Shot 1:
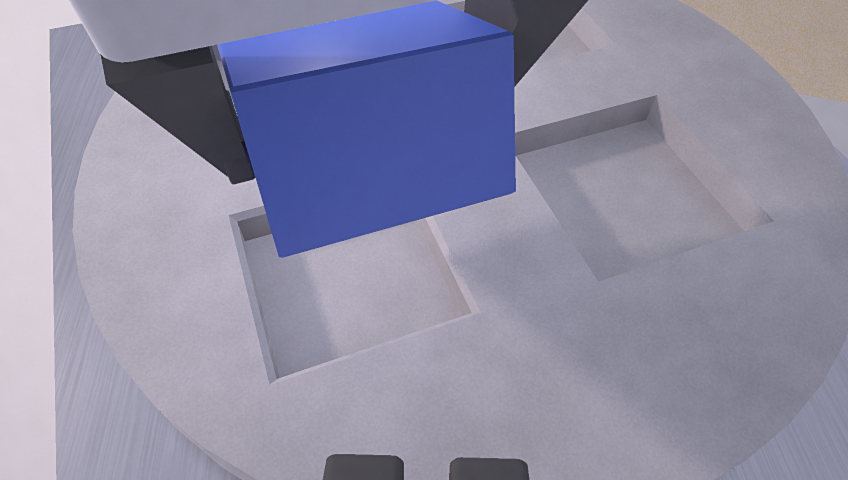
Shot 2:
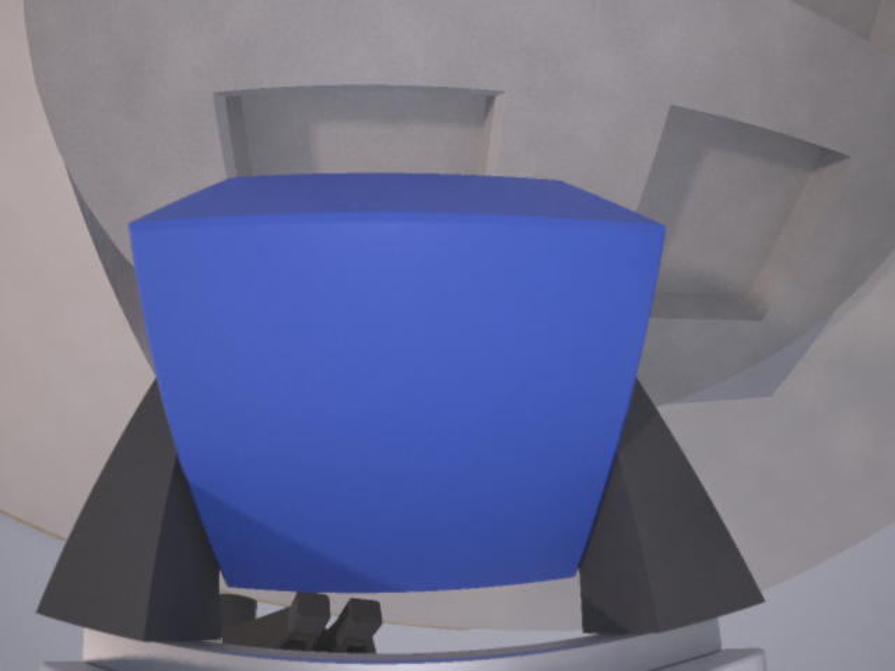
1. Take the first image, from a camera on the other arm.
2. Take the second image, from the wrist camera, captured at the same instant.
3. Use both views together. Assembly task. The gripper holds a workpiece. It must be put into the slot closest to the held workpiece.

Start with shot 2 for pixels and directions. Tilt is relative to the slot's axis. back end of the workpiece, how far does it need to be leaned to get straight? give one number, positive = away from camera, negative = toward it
+21.4°
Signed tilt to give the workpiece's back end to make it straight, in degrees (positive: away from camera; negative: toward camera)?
+21.4°
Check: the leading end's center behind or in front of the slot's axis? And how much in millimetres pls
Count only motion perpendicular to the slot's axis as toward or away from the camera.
1.0 mm behind
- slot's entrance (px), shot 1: (348, 261)
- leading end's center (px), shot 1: (370, 176)
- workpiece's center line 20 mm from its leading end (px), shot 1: (358, 104)
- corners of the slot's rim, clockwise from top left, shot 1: (235, 217), (404, 172), (472, 309), (275, 376)
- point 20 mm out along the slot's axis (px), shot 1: (341, 223)
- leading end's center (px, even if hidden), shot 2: (394, 327)
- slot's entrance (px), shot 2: (358, 210)
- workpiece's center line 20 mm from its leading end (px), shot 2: (396, 380)
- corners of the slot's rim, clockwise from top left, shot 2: (222, 99), (497, 99), (468, 302), (259, 301)
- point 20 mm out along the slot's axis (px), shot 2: (351, 260)
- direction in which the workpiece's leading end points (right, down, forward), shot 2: [-0.11, -0.42, 0.90]
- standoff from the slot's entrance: 38.5 mm
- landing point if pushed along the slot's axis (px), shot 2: (396, 216)
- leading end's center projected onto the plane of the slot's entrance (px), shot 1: (377, 257)
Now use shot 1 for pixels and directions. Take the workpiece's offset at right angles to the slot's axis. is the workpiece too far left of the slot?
no
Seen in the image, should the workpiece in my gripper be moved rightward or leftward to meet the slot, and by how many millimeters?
Leftward, 9.5 mm
